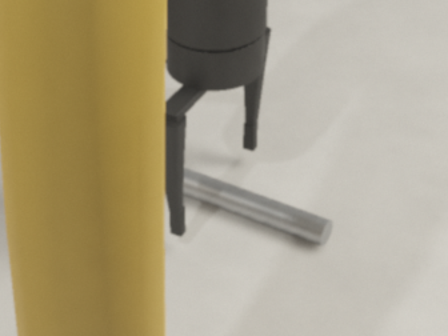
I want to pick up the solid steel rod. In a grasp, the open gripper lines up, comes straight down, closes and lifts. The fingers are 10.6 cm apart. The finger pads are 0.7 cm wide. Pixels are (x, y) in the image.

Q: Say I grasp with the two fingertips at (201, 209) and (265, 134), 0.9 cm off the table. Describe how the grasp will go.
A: It's held firmly, and lifts cleanly.
